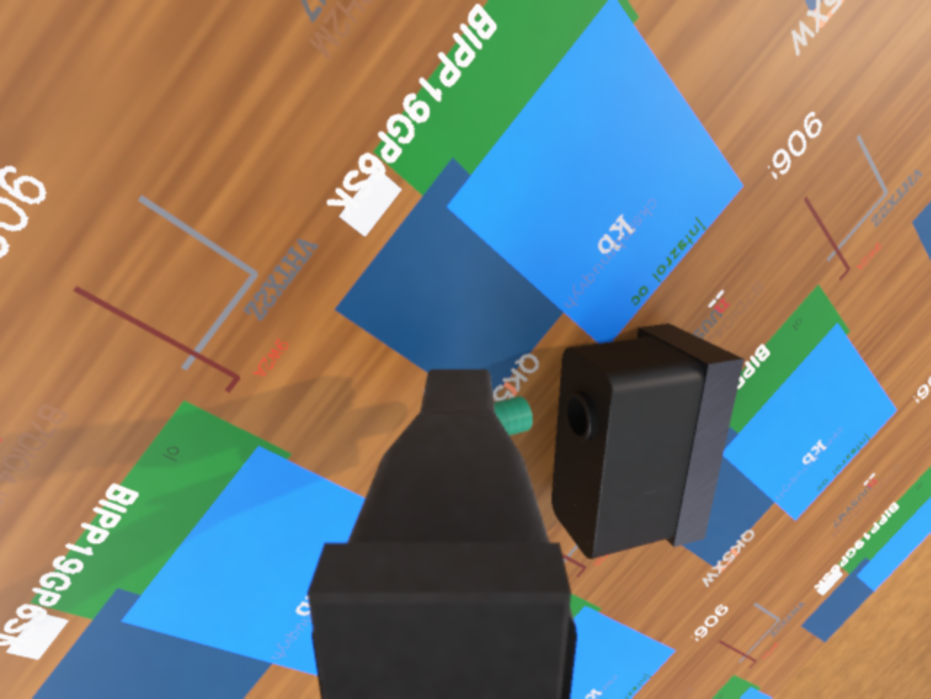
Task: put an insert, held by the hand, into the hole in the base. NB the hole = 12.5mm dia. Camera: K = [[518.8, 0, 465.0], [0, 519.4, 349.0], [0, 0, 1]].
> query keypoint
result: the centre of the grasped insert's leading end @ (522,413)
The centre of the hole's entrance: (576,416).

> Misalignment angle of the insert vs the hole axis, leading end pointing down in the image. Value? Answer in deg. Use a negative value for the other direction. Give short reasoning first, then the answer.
Leading end at (522,413)
10 mm back along its center line: (493,421)
If it were straight, that would be at (490,418)
The difference has a component of 2.8 px down in the image
At about 3.51 px/mm, that's 2.8 / 3.51 = 0.8 mm
Its back end leans asin(0.8 / 10) = 5° that way, so its leading end points up in the image
Answer: -5

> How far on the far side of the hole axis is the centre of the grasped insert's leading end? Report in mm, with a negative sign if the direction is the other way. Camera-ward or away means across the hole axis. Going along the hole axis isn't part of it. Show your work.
Leading end at (522,413), hole at (576,416)
Gap along the axis ≈ 21.2 mm
Pushed straight in, it lands at (586,402)
Its miss has a component of 12.1 px towards the camera
Scale that way ≈ 1.54 px/mm
Offset = 12.1 / 1.54 = 7.9 mm
Answer: -7.9
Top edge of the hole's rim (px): (572,397)
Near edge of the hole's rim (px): (586,415)
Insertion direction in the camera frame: [0.95, -0.12, 0.29]
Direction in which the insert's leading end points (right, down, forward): [0.89, -0.17, 0.42]
